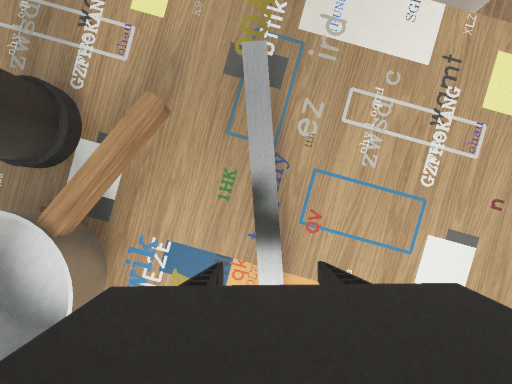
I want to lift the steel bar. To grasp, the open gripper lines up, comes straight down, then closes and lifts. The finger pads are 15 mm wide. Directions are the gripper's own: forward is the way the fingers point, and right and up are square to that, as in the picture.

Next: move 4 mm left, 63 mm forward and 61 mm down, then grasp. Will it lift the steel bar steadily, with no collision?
No.

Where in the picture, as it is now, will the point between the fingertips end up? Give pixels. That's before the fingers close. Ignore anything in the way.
(263, 307)
